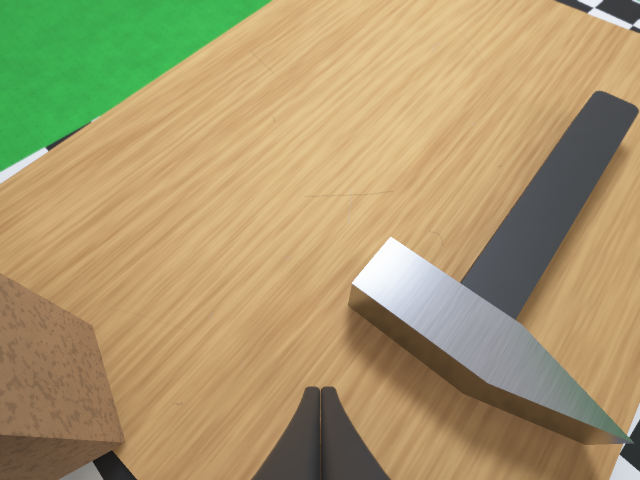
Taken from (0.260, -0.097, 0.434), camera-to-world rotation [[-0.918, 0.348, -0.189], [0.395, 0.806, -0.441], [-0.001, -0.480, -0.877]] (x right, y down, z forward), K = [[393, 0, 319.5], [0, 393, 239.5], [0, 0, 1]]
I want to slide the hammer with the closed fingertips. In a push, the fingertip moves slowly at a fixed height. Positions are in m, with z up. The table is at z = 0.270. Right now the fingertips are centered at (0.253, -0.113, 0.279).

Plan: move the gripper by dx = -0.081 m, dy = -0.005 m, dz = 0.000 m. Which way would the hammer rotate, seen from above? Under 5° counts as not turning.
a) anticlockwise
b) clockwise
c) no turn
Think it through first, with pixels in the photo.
The push goes from (320, 400) to (496, 305).
In the photo, it goes mostly right.
The center of mass is at (463, 318). Projected to the push's height, it's at (460, 321).
The push's line passes through the center of mass.
Pushing right, through the center of mass, slides it with almost no turn.
Answer: c
